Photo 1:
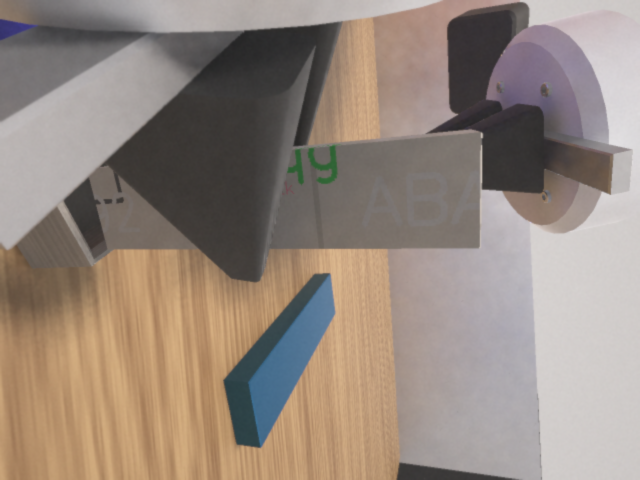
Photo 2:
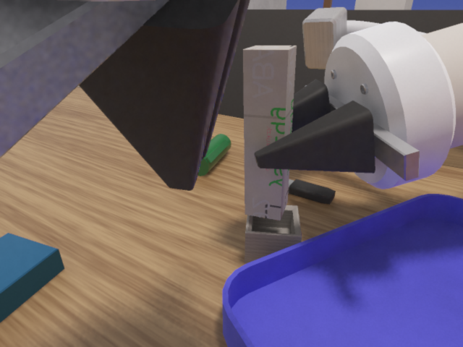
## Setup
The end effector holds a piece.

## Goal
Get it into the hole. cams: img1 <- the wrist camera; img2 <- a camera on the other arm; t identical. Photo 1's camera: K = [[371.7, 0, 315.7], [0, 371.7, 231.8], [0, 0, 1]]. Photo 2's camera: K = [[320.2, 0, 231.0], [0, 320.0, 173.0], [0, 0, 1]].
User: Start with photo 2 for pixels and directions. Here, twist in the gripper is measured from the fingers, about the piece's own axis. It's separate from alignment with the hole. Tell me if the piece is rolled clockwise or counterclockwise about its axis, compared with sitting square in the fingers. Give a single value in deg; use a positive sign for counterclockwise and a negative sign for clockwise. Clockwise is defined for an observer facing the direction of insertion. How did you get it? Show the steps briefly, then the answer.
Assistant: Across its tip, its midline runs from (250, 205) to (284, 211)
Square in the fingers, that would run from (249, 210) to (283, 206)
So it's rolled about 27° clockwise
Answer: -27

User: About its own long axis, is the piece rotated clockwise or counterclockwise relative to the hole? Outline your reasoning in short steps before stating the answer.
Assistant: Across its tip, its midline runs from (250, 205) to (284, 211)
Matched to the hole, that would run from (249, 207) to (284, 209)
So it's rolled about 14° clockwise
Answer: Clockwise

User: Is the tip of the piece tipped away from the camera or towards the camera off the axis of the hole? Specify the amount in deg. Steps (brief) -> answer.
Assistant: Tip at (266, 208)
50 mm back along its center line: (268, 126)
If it were straight, that would be at (271, 127)
The difference has a component of 0.5 px away from the camera
At about 0.63 px/mm, that's 0.5 / 0.63 = 0.8 mm
Its rear end leans asin(0.8 / 50) = 1° that way, so its tip points towards the camera
Answer: Towards, 1°

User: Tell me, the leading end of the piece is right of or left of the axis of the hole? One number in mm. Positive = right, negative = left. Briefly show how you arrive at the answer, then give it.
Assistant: Tip at (266, 208), hole at (273, 218)
Gap along the axis ≈ 5.8 mm
Pushed straight in, it lands at (266, 216)
Its miss has a component of 6.9 px left
Scale that way ≈ 1.7 px/mm
Offset = 6.9 / 1.7 = 4.1 mm
Answer: -4.1

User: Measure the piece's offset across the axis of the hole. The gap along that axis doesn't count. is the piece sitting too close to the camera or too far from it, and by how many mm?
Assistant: too far from the camera, 1.0 mm

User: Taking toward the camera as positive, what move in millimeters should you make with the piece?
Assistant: 1.0 mm

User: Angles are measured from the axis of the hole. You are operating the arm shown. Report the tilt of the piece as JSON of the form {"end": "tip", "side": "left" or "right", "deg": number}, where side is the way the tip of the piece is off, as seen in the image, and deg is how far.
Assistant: {"end": "tip", "side": "right", "deg": 2}

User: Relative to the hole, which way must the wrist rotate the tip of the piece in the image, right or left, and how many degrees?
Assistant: Left, 2 degrees

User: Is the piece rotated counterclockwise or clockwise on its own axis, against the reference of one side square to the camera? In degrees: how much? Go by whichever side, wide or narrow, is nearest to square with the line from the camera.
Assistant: Clockwise, 13°
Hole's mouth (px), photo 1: (108, 188)
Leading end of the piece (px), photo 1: (128, 202)
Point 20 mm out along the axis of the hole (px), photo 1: (167, 182)
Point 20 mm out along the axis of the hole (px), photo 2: (275, 188)
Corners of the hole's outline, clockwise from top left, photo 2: (253, 205), (292, 207), (295, 232), (251, 229)
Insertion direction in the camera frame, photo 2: [0.00, 0.89, 0.46]
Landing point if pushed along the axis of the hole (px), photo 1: (111, 203)
